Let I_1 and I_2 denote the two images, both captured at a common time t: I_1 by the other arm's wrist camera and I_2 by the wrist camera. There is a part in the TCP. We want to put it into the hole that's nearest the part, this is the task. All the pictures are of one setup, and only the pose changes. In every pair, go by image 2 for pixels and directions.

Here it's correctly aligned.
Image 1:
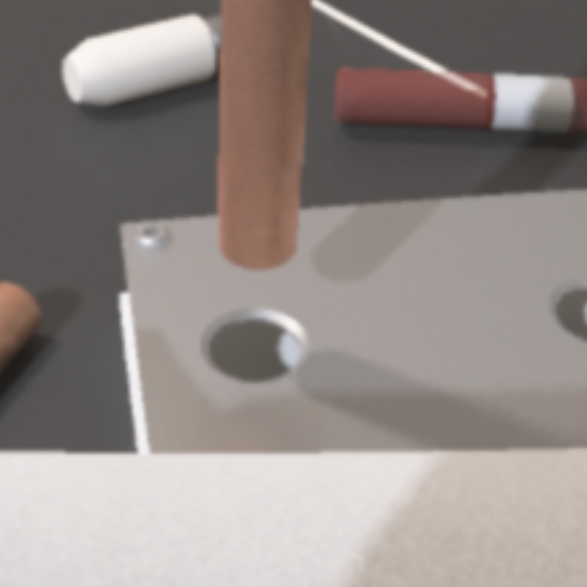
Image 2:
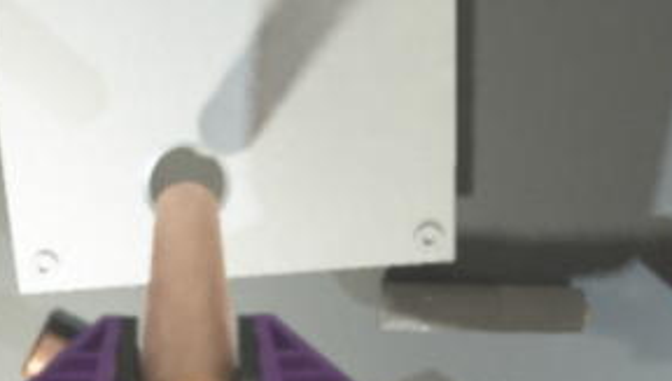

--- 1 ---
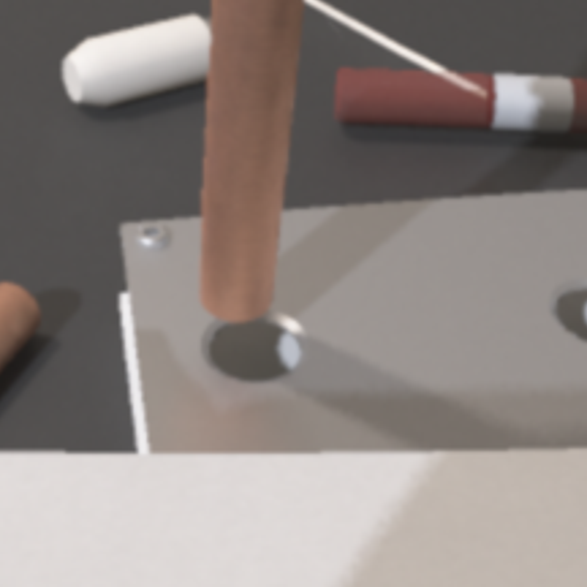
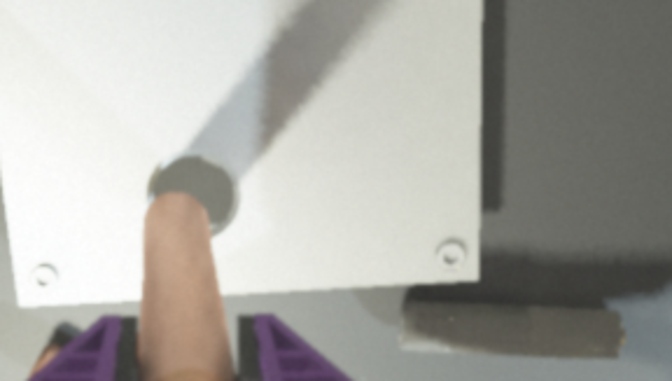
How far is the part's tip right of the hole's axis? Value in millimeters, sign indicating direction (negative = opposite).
-2
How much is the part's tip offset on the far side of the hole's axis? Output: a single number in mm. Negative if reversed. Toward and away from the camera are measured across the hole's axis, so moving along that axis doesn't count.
4
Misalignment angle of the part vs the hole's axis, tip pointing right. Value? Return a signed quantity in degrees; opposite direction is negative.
-4
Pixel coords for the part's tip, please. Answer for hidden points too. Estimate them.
[175, 223]
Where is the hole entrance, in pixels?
[193, 196]
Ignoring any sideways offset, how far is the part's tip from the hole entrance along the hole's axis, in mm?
8 mm

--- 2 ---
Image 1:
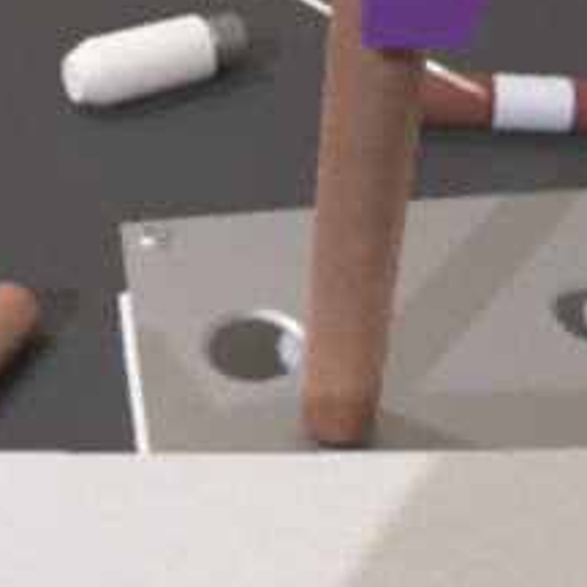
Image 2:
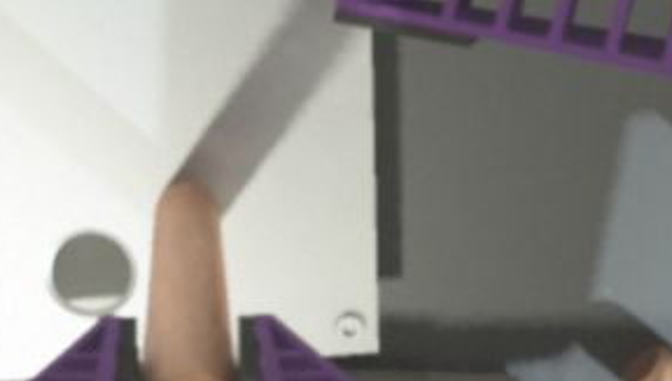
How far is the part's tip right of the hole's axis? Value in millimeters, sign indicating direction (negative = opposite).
17
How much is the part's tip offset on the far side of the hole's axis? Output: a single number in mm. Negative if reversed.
-14
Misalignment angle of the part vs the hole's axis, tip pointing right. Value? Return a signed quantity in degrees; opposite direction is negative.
0
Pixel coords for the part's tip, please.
[186, 213]
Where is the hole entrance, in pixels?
[90, 273]
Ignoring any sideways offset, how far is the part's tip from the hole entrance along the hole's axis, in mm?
0 mm

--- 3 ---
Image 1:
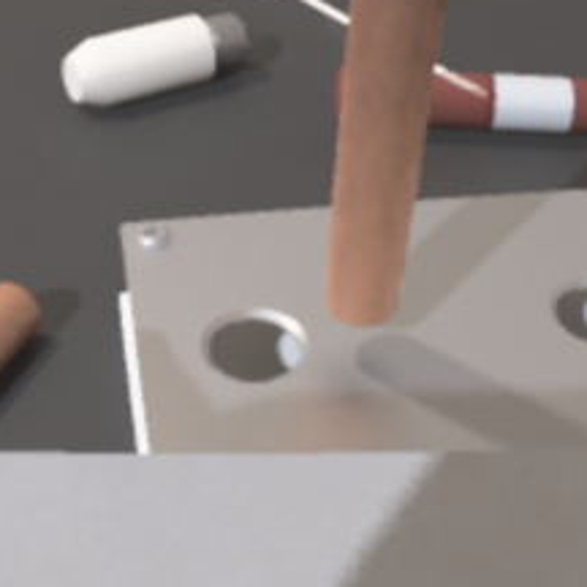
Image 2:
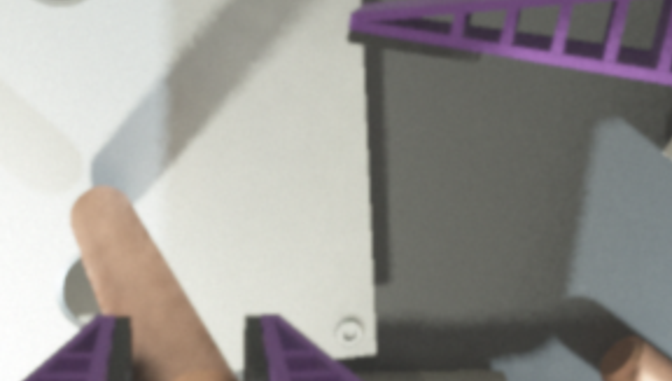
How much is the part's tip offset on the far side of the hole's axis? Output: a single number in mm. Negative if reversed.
-17
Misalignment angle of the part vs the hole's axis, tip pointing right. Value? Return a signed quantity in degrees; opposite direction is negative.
-7
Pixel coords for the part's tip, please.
[101, 216]
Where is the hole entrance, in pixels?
[101, 290]
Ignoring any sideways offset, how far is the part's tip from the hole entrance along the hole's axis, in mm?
9 mm

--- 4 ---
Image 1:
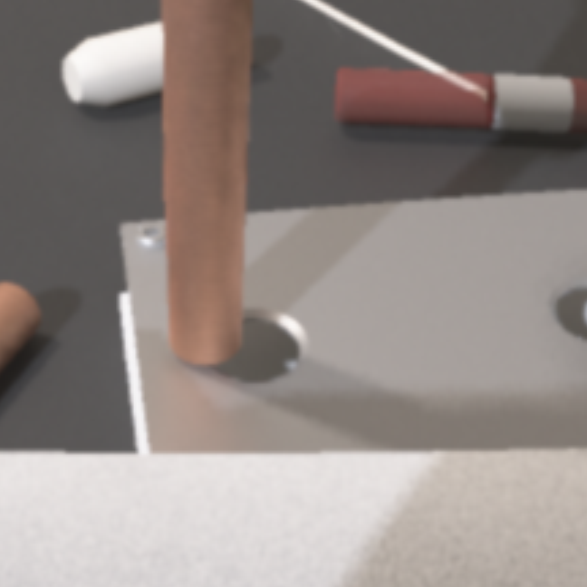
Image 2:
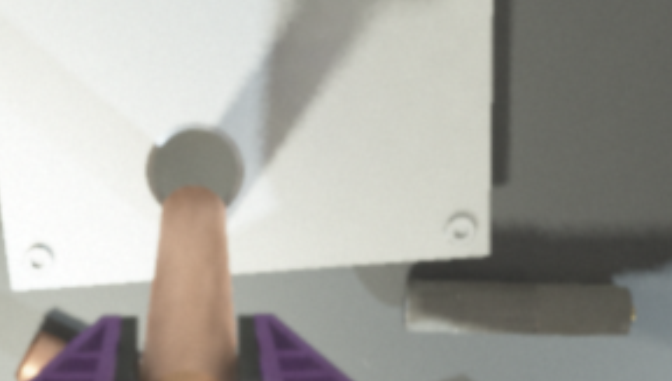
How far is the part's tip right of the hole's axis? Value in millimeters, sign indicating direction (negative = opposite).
0
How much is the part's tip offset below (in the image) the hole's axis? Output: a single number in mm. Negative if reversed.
8
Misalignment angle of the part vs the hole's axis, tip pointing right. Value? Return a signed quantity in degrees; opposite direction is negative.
1
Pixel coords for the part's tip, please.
[193, 216]
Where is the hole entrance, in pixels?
[194, 171]
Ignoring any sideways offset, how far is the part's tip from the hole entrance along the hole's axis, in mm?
0 mm
